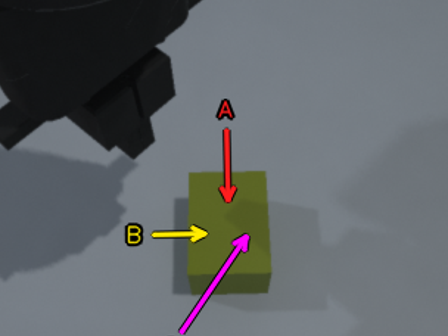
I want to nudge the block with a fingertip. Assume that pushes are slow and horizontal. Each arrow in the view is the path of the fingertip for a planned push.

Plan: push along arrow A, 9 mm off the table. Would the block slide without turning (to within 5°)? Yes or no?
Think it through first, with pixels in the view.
The push goes from [226, 130] to [228, 199].
In the view, it goes mostly down.
The center of mass is at [228, 233]. Projected to the push's height, it's at [228, 238].
The push's line passes through the center of mass.
Pushing down, through the center of mass, slides it with almost no turn.
Answer: Yes
